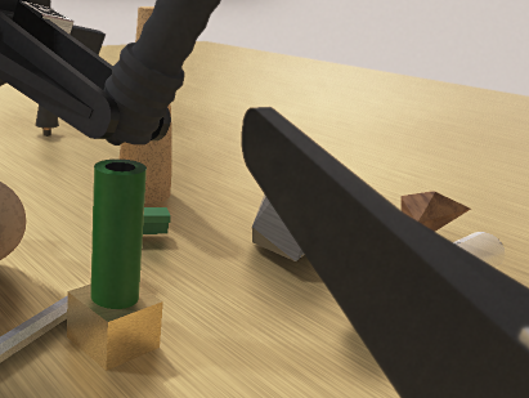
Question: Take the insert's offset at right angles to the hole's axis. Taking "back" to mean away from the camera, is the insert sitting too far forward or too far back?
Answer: too far back
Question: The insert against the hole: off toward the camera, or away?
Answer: away
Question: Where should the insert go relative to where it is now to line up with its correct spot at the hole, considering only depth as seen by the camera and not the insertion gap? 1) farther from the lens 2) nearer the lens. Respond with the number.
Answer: 2
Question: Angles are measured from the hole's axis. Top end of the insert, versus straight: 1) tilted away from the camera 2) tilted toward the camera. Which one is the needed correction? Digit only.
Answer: 1
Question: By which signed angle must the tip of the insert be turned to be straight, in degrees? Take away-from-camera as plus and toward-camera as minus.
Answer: -13.5°
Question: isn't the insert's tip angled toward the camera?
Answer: no
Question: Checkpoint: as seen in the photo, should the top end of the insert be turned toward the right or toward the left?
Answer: left
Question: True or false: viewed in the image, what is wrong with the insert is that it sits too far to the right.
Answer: False
